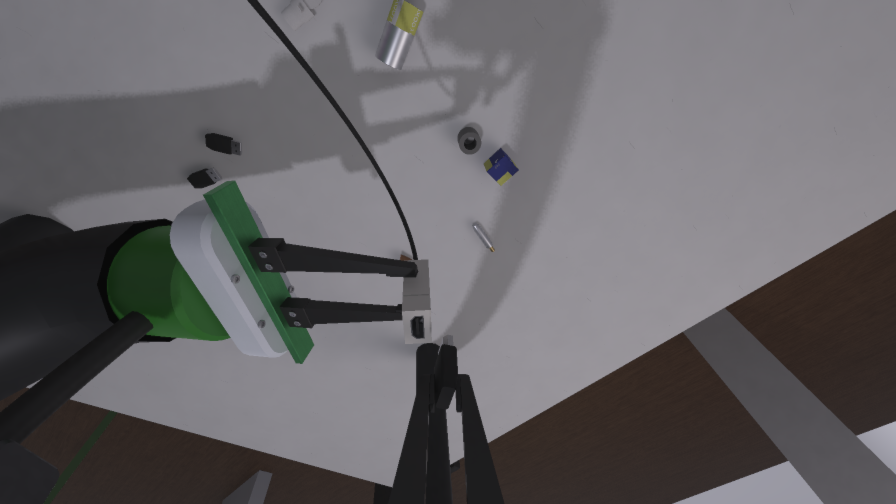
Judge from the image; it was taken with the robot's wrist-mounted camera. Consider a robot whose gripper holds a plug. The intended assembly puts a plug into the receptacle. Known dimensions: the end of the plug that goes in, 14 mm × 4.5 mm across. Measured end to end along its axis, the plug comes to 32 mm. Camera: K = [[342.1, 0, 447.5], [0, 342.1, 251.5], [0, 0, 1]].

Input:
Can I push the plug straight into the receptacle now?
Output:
No. Tilt the plug's tail end 3° right and 10° to the far side, pivoting on its leading end. Twist it 15° counterclockwise, as seen from its tail end. Move the plug 12.9 mm left and 12.6 mm to the near side. Then push it straight in.
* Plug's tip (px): x=444, y=345
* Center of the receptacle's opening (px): x=417, y=327
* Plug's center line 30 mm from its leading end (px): x=445, y=393
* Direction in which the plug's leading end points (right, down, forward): [-0.01, -0.43, 0.90]
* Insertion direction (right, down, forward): [-0.08, -0.58, 0.81]
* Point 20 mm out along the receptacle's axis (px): x=417, y=362
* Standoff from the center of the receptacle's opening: 1.2 mm
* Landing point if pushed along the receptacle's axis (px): x=444, y=343
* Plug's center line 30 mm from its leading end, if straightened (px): x=449, y=401
